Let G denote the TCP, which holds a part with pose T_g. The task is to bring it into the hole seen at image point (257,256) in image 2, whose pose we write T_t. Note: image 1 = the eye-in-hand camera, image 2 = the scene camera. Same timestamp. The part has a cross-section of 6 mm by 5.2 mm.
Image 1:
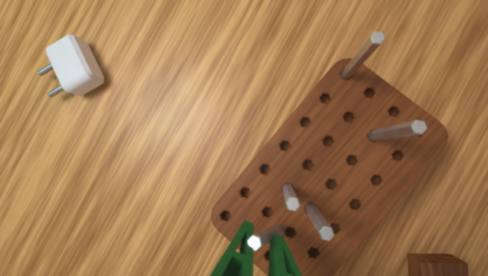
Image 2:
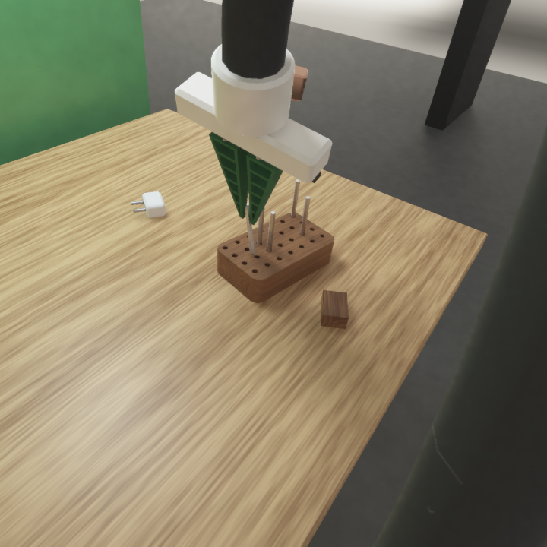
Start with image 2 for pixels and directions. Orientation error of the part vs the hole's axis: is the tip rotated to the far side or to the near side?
Near side

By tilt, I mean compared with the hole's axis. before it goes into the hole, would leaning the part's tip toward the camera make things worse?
yes

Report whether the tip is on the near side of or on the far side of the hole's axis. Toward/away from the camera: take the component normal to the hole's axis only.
Far side
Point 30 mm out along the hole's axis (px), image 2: (258, 234)
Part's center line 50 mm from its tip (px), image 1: (259, 240)

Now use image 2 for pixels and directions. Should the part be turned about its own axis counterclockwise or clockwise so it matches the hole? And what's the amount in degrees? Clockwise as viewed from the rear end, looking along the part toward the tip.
Counterclockwise, 5 degrees
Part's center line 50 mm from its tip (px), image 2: (247, 211)
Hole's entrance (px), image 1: (290, 232)
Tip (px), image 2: (252, 253)

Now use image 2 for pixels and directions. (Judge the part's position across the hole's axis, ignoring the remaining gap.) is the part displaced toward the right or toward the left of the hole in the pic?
toward the left
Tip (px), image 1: (279, 229)
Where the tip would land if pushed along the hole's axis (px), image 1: (279, 228)
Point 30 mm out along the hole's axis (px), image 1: (293, 250)
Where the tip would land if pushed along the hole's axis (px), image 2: (252, 254)

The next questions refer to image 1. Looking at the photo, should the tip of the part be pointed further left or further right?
It should be pointed further left.

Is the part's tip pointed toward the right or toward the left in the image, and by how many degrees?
Toward the right, 10°
